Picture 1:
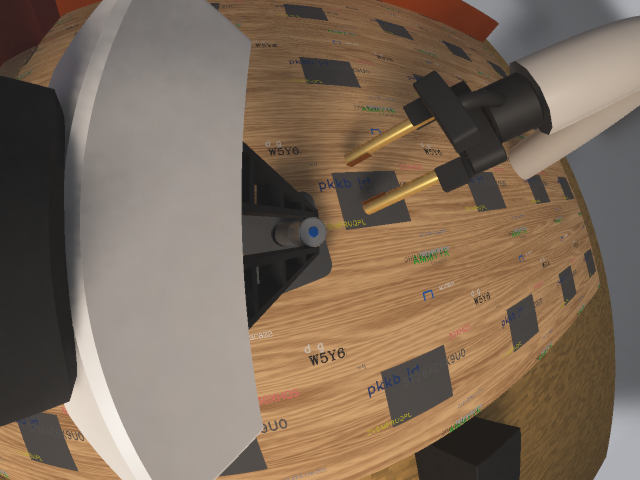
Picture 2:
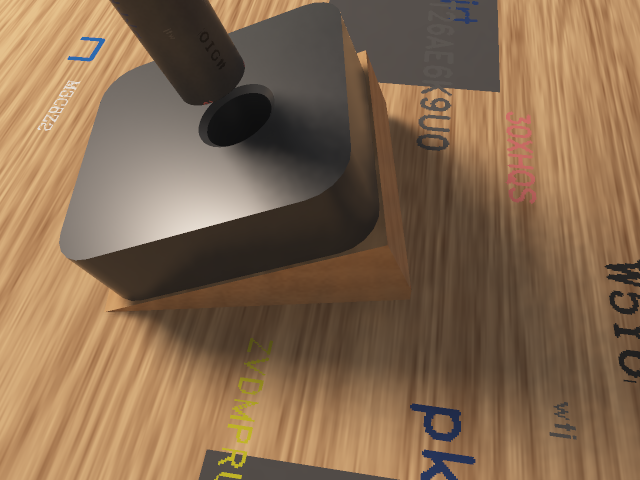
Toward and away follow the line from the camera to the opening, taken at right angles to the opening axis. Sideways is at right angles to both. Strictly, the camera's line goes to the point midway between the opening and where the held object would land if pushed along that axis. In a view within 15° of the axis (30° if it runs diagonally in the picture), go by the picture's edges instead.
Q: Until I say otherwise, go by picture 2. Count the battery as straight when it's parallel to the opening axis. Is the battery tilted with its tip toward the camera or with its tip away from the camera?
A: It's tilted 2° with its tip away from the camera.

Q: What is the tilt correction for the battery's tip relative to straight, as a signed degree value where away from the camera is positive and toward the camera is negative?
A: -2°

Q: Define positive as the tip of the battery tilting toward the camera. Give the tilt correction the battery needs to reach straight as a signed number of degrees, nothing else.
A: 2

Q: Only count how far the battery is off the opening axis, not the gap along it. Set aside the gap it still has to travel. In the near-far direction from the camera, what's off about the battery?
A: It's too far from the camera.

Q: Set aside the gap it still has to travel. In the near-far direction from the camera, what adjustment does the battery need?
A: Move it nearer the camera.

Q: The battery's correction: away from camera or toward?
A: Toward the camera.
